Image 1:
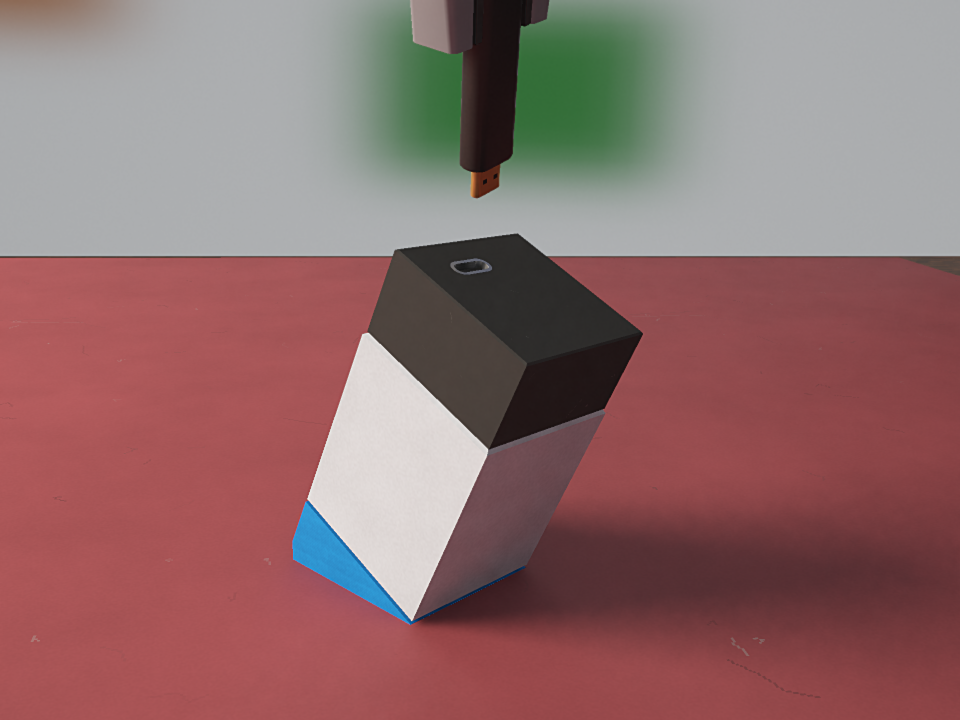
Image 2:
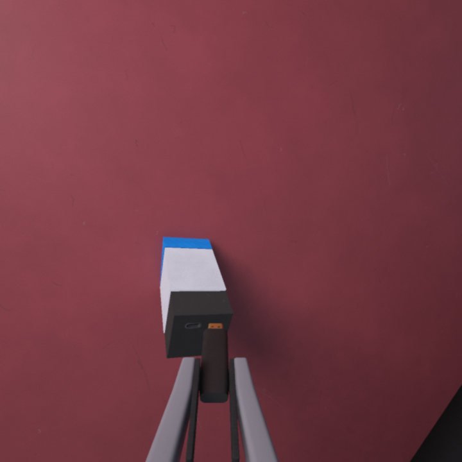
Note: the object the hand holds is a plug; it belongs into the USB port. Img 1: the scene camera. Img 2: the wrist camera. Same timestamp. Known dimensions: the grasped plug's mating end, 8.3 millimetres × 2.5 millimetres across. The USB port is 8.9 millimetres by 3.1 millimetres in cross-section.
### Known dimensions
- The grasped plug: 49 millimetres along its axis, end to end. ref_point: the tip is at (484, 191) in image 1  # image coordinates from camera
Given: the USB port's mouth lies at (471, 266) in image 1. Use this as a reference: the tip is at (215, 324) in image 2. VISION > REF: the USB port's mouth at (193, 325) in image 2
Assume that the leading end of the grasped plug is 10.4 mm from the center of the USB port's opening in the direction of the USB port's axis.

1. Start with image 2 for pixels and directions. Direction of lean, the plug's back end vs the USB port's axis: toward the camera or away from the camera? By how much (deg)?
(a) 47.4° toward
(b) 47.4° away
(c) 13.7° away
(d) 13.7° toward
d

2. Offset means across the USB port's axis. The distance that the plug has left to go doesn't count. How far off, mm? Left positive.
-12.9 mm

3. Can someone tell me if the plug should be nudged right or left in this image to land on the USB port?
It should be nudged left.

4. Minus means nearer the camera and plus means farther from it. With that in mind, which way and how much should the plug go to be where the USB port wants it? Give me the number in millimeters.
+7.7 mm

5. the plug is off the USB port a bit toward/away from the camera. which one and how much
toward, 7.7 mm

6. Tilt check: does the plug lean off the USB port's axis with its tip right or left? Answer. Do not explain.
right

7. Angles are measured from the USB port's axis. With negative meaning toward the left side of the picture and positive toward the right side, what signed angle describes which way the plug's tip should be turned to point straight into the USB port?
-10.8°

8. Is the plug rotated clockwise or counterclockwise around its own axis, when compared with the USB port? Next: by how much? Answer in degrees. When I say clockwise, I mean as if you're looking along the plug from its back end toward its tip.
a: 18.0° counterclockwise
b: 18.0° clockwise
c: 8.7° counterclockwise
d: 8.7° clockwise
c

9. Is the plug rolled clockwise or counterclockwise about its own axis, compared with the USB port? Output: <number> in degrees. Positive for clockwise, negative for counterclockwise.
-8.7
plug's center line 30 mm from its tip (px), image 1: (491, 51)
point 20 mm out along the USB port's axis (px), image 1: (504, 180)
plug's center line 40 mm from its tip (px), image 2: (214, 381)
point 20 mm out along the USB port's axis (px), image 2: (198, 353)
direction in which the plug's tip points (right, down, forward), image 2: [-0.03, -0.35, 0.94]
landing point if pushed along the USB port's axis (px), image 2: (212, 311)
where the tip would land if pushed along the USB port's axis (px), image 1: (469, 233)
